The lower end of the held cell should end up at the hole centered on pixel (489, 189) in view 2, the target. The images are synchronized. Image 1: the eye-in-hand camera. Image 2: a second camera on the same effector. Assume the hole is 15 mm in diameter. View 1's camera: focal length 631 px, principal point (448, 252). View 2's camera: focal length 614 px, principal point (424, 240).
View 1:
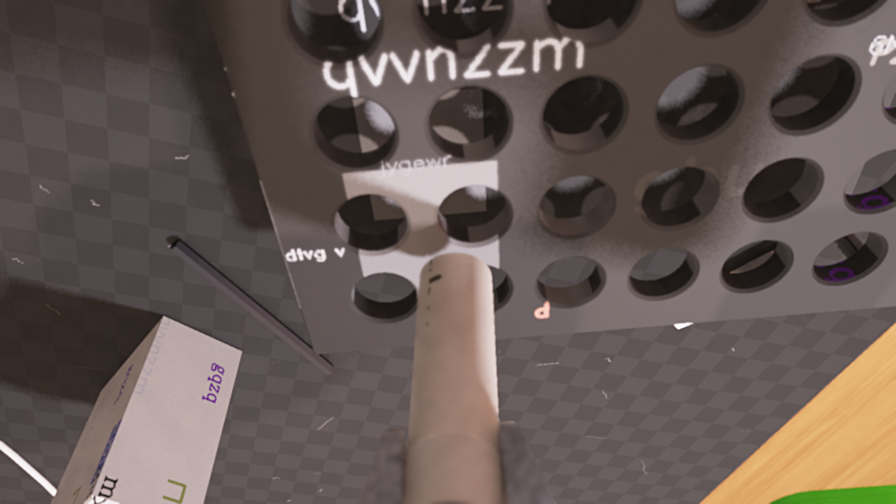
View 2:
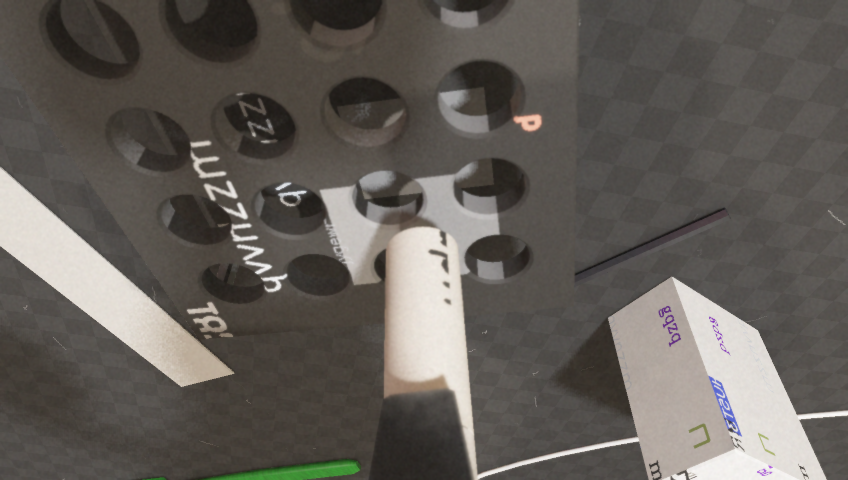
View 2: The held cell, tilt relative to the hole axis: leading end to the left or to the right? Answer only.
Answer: left

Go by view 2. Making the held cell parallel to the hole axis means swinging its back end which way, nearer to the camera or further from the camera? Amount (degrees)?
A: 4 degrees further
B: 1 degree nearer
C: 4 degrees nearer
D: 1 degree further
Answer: C

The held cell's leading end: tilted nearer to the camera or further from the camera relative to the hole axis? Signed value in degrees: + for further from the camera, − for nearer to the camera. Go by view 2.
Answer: -4

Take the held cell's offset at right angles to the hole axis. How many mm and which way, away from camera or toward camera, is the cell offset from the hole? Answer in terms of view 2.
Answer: 6.1 mm away from the camera.

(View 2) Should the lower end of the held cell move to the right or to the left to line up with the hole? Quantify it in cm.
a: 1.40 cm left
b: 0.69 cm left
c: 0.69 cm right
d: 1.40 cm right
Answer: d

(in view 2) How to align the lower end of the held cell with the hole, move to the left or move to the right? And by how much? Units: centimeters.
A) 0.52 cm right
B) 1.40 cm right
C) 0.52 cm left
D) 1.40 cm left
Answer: B
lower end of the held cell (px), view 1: (455, 277)
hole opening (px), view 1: (477, 291)
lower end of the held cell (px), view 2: (422, 250)
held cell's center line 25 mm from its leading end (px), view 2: (425, 359)
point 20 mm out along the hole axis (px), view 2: (496, 261)
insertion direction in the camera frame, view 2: [0.01, -0.70, 0.71]
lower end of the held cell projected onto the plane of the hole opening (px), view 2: (422, 214)
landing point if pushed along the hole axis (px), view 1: (452, 243)

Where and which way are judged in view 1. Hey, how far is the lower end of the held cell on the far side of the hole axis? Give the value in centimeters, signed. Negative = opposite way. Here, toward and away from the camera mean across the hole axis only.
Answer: -1.47
